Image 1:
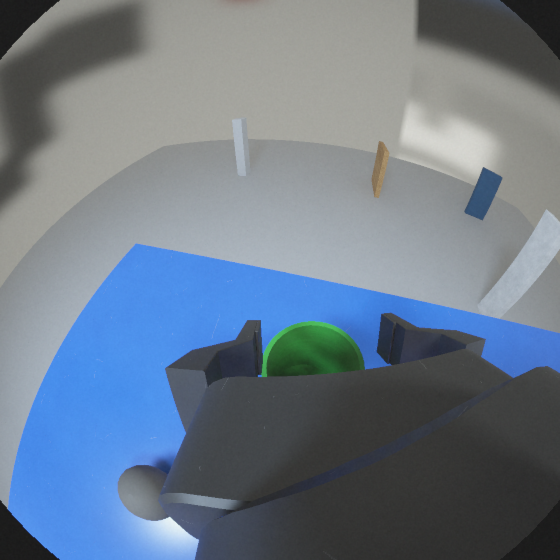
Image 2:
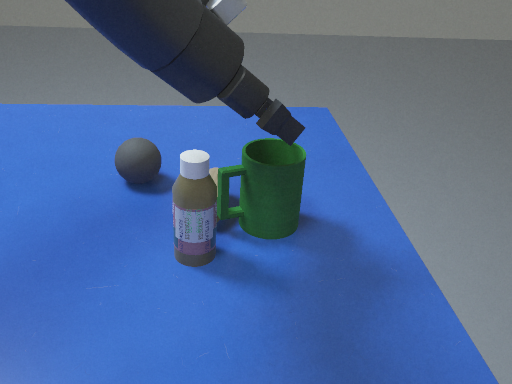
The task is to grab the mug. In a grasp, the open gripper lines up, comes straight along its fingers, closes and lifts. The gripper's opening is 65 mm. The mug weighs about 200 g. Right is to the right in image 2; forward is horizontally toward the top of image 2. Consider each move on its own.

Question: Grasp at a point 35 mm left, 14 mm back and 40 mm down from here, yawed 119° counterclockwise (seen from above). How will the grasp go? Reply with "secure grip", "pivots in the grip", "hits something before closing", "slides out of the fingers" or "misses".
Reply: secure grip

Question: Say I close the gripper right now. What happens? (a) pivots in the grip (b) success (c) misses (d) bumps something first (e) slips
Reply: c

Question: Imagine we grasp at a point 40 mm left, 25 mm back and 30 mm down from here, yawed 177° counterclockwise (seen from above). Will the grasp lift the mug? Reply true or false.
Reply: false

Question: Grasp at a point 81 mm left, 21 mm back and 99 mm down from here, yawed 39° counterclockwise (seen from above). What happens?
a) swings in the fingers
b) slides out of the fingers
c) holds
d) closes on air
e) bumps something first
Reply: e

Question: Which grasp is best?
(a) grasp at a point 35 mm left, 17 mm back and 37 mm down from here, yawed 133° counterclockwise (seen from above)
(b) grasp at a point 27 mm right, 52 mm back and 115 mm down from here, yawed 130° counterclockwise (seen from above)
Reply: (a)
